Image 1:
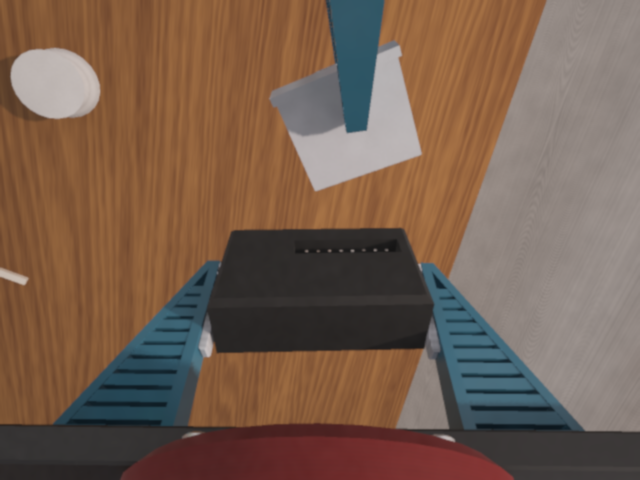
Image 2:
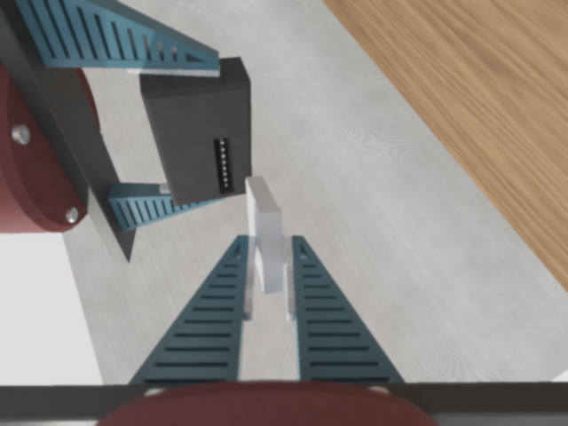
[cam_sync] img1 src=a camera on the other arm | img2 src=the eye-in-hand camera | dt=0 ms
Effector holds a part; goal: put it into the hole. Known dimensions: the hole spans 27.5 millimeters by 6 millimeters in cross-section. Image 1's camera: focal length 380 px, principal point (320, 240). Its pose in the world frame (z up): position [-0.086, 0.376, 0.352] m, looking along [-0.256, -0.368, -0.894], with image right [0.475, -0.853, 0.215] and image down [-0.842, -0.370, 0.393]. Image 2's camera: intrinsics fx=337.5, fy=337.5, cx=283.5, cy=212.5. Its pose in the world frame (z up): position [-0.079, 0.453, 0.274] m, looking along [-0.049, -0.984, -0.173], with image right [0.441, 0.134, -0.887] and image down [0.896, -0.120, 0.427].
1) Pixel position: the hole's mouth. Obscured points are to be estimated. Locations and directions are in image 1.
(347, 245)
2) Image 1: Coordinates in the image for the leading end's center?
(365, 169)
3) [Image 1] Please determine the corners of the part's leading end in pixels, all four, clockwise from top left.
(315, 181), (417, 145), (421, 155), (315, 192)
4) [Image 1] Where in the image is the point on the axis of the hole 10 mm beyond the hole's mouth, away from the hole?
(348, 212)
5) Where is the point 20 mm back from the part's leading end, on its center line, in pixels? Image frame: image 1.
(339, 91)
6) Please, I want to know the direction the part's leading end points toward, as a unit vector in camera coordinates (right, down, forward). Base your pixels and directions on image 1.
[0.36, 0.75, 0.56]
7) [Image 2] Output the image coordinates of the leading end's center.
(255, 212)
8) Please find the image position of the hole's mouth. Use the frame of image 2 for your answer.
(225, 168)
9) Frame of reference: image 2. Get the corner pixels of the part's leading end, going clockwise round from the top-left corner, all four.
(245, 177), (262, 175), (265, 242), (250, 245)
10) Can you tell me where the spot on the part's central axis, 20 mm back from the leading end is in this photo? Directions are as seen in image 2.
(268, 245)
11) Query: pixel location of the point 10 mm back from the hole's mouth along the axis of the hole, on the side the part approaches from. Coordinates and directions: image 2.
(230, 188)
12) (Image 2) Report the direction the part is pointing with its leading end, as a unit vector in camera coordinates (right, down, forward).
[-0.26, -0.50, 0.83]
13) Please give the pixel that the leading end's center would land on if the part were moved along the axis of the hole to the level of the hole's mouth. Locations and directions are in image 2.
(243, 174)
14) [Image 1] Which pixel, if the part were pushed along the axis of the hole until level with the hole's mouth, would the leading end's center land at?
(361, 232)
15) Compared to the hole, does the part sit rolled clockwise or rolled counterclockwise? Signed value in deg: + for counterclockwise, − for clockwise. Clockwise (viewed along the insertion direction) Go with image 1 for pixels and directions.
-1.6
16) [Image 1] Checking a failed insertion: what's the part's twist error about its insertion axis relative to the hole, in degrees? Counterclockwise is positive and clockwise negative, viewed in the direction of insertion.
-1.6°
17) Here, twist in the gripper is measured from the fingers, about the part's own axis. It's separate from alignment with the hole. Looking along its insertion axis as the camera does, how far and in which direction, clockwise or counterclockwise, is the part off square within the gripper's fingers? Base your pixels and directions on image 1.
It's 2.2° counterclockwise off square in the fingers.
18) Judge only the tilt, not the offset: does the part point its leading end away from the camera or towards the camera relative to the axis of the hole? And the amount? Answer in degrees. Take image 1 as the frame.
Away, 5.8°
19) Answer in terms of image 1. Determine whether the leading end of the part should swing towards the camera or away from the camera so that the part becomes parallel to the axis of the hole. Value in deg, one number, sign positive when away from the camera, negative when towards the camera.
-5.8
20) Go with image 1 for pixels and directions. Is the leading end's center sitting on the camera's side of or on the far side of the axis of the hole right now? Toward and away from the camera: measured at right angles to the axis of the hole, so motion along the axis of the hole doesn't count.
Far side
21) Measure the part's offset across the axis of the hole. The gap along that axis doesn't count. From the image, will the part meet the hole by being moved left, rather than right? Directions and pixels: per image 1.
Yes
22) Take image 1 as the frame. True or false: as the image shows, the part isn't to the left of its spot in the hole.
True
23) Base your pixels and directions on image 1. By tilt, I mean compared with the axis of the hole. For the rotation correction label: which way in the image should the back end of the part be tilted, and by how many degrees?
Right, 20.8°
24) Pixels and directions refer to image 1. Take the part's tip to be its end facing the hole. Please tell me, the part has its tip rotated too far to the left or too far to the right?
Too far to the right.
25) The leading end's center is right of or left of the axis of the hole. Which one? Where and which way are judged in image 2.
Right
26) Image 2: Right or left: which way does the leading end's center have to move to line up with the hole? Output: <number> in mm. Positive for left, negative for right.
5.9
